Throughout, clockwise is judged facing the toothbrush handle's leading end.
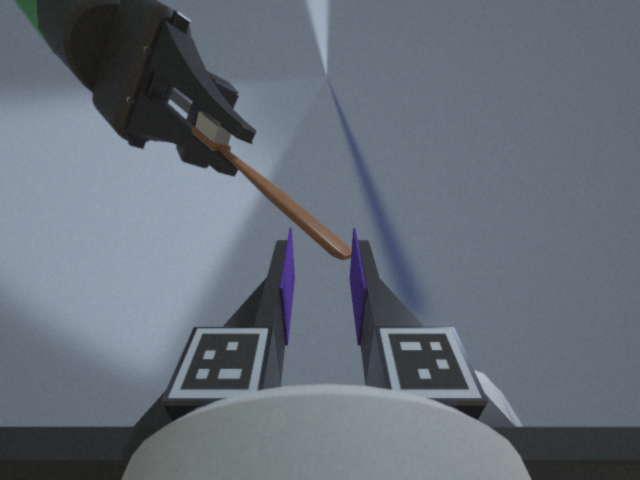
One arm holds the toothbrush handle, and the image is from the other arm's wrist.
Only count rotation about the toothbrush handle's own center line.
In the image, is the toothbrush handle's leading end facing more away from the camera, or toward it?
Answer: Toward
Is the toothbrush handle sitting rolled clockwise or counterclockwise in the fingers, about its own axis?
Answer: Counterclockwise
